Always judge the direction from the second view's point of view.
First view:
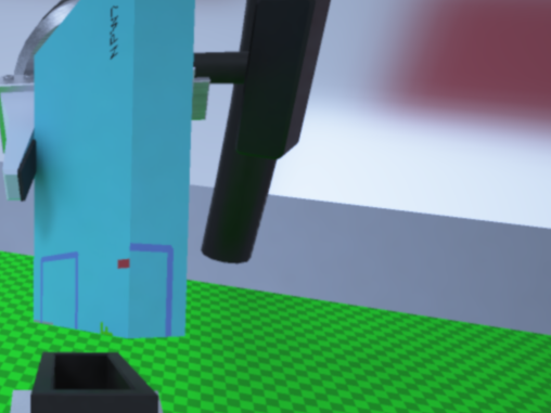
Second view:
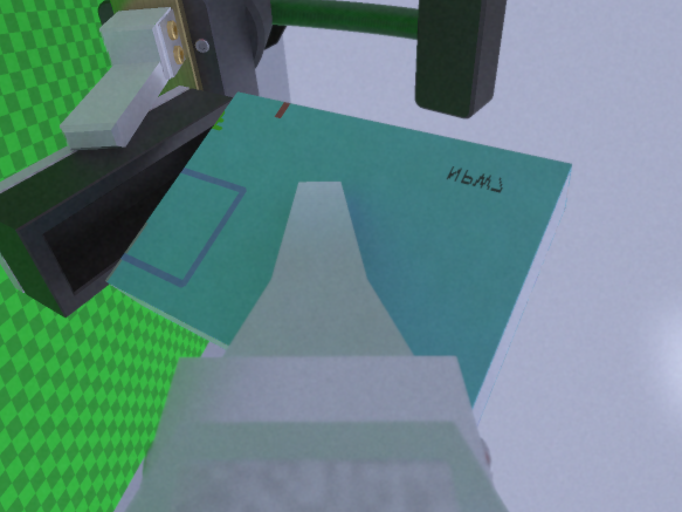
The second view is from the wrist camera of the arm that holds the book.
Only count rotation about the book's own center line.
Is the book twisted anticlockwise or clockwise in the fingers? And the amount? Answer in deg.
31.2° anticlockwise
